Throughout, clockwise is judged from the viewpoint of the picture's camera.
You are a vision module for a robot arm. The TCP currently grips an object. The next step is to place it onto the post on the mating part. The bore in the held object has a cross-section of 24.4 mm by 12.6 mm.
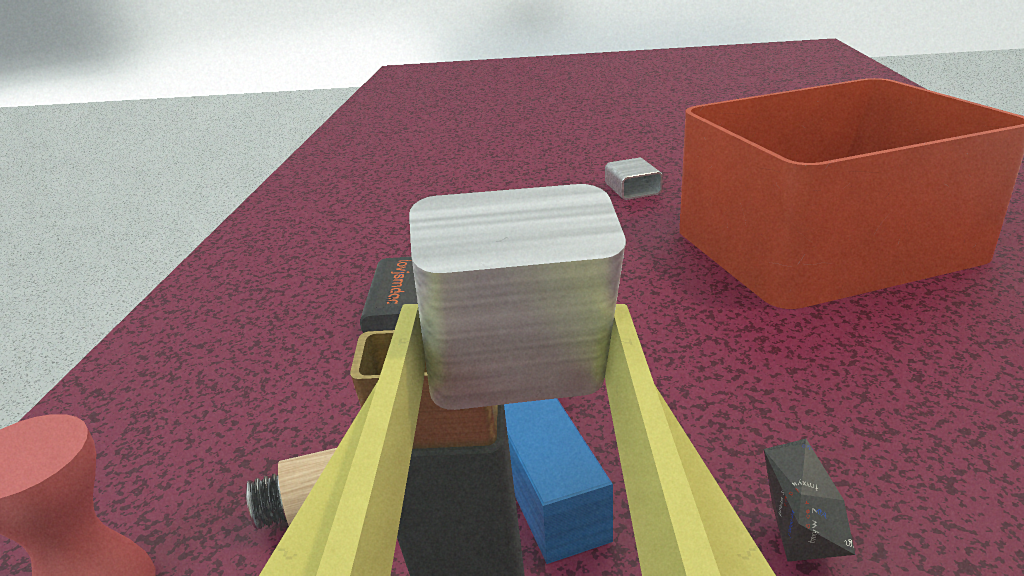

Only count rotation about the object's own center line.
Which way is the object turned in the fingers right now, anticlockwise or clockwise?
anticlockwise
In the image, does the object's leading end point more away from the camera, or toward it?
away
